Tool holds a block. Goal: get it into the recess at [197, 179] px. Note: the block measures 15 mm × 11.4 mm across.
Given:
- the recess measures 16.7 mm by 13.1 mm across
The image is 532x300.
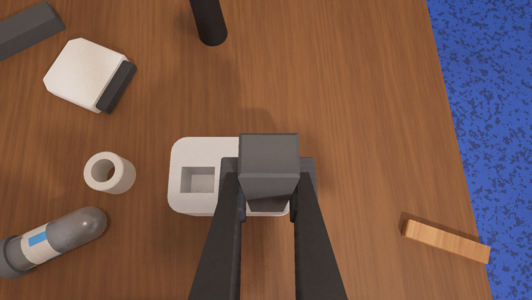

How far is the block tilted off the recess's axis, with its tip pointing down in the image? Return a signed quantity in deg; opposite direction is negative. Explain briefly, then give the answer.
Tip at [267, 199]
50 mm back along its center line: [268, 176]
If it were straight, that would be at [267, 183]
The difference has a component of 7.1 px up in the image
At about 3.11 px/mm, that's 7.1 / 3.11 = 2.3 mm
Its back end leans asin(2.3 / 50) = 3° that way, so its tip points down in the image
=> 3
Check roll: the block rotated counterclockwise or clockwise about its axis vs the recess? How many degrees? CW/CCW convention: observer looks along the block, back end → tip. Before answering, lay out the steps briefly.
Across its tip, its midline runs from [253, 199] to [281, 199]
Matched to the recess, that would run from [253, 199] to [281, 199]
So it's rolled about 0°
=> 0°
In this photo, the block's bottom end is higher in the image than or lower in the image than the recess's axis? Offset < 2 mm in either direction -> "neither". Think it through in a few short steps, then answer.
Tip at [267, 199], recess at [197, 179]
Gap along the axis ≈ 4.1 mm
Pushed straight in, it lands at [267, 200]
Its miss has a component of 21.1 px down in the image
Scale that way ≈ 2.03 px/mm
Offset = 21.1 / 2.03 = 10.4 mm
=> Lower
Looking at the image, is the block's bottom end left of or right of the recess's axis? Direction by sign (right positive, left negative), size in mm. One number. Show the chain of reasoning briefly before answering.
Tip at [267, 199], recess at [197, 179]
Gap along the axis ≈ 4.1 mm
Pushed straight in, it lands at [267, 200]
Its miss has a component of 70.0 px right
Scale that way ≈ 2.03 px/mm
Offset = 70.0 / 2.03 = 34.5 mm
=> 34.5
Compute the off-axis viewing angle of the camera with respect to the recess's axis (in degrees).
16°
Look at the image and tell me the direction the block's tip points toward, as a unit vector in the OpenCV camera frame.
[-0.01, 0.29, 0.96]
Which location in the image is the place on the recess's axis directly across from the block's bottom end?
[195, 178]
